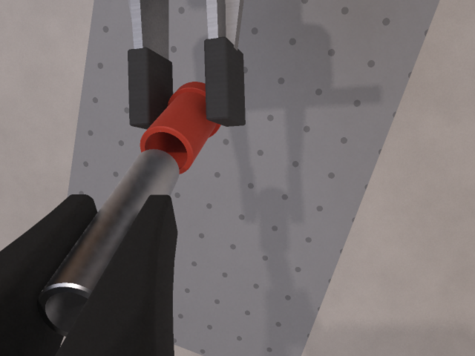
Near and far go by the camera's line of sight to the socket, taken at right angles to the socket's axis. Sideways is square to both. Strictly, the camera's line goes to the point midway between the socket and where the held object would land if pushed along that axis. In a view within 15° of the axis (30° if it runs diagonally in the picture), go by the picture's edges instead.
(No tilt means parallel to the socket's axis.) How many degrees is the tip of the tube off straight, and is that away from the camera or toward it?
10°, away from the camera
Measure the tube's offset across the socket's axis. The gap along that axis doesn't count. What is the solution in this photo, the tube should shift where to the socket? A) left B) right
A
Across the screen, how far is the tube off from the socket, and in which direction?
1 mm to the right
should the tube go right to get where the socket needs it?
no
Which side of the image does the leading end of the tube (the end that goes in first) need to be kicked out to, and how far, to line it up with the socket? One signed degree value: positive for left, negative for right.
-3°
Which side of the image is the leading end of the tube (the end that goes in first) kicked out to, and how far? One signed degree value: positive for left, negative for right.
3°
